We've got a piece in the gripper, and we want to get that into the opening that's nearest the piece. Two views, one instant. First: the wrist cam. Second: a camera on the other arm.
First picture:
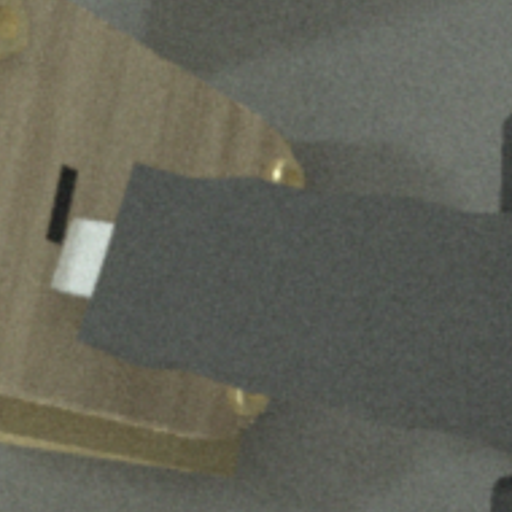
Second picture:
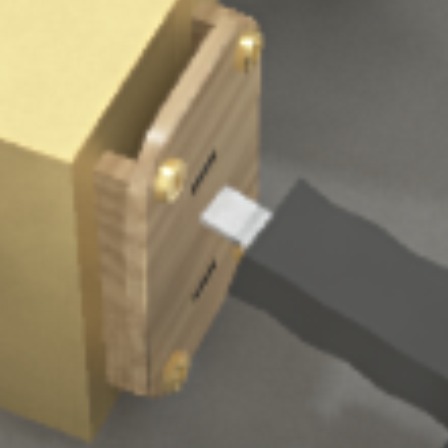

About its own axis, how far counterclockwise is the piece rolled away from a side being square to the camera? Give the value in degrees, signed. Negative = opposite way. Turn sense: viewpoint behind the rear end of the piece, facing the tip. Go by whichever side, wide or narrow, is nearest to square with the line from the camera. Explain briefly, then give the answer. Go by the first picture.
Across its tip, its midline runs from (54, 289) to (77, 220)
Square to the camera, that would run from (59, 290) to (72, 218)
So it's rolled about 13° clockwise
Final answer: -13

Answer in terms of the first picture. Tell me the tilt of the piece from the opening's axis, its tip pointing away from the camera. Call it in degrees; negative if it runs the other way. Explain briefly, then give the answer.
If it were straight, the piece would be seen about 39° from end-on
It's seen about 50° from end-on
Its rear end leans 50 - 39 = 11° away from the camera, so its tip points toward the camera
Final answer: -11

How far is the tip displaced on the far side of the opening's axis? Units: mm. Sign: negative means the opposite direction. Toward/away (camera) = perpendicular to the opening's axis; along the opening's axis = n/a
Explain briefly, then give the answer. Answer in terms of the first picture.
The first picture: tip at (65, 254), opening at (62, 204)
The second picture: tip at (212, 203), opening at (203, 172)
Let g be the gap along the axis, d the offset away from the first picture's camera, and s the offset downward in the first picture
s ≈ 3.9 mm
In the first picture it looks -0.1 mm out along the axis: 0.63 g + 0.78 d - 0.03 s = -0.1
In the second picture it looks 2.0 mm out along the axis: 0.96 g + 0.26 d - 0.08 s = 2.0
Solving: g = 3.1 mm, d = -2.5 mm
Final answer: -2.5

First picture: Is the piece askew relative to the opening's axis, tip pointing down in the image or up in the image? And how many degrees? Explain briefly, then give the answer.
Tip at (65, 254)
30 mm back along its center line: (432, 321)
If it were straight, that would be at (395, 241)
The difference has a component of 87.0 px down in the image
At about 16.53 px/mm, that's 87.0 / 16.53 = 5.3 mm
Its rear end leans asin(5.3 / 30) = 10° that way, so its tip points up in the image
Final answer: 10° up
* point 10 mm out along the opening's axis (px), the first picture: (147, 197)
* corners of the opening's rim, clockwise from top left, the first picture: (61, 163), (78, 170), (62, 246), (44, 239)
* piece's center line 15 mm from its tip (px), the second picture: (326, 274)
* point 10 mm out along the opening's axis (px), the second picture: (284, 199)
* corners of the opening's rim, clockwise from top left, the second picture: (215, 147), (215, 157), (191, 197), (191, 187)
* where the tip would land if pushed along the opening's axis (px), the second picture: (186, 194)
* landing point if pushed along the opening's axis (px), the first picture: (40, 255)

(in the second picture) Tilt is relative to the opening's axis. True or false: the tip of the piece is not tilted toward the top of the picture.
False

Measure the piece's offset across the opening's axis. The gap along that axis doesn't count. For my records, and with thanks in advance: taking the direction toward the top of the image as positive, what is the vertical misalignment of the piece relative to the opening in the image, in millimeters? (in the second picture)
-3.0 mm

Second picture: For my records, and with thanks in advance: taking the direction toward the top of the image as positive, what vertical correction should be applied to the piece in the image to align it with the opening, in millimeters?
+3.0 mm
